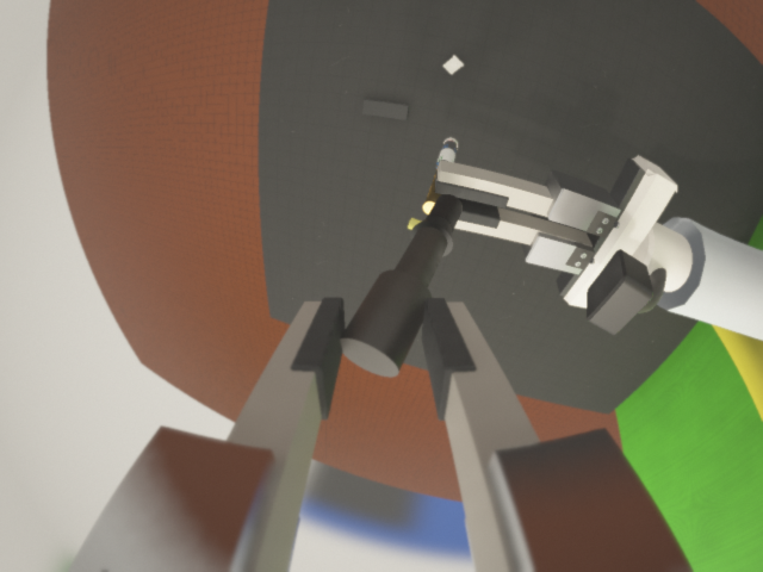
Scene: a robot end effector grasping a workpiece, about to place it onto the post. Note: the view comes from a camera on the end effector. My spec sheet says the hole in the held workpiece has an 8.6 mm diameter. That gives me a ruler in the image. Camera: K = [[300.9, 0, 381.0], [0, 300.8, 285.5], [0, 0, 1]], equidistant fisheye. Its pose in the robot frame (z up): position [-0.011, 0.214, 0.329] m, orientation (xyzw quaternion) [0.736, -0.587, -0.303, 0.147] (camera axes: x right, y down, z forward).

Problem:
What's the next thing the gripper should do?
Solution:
Swing the workpiece's rear end 8 deg right and 5 deg to the near side, pivoting on its leading end. Move the workpiece 0.9 cm left and 0.9 cm to the far side. Then push it straight on.
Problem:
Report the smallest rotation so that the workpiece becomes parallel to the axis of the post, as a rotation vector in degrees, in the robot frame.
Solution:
[8, 5, 2]
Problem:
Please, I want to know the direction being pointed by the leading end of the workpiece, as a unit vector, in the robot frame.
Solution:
[0.27, -0.15, -0.95]
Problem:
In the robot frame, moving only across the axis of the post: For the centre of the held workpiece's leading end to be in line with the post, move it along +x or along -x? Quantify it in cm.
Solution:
0.9 cm -x
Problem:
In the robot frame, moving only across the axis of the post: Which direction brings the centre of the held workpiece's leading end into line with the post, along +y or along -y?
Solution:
+y
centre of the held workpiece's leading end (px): (449, 205)
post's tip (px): (430, 208)
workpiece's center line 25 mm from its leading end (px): (434, 234)
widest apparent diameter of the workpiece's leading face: 28 px
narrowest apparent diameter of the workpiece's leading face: 22 px
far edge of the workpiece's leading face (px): (446, 215)
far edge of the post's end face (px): (429, 214)
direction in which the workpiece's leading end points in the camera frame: [0.43, -0.72, 0.55]
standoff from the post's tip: 0.6 cm
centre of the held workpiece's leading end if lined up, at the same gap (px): (428, 214)
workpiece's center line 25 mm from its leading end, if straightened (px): (442, 233)
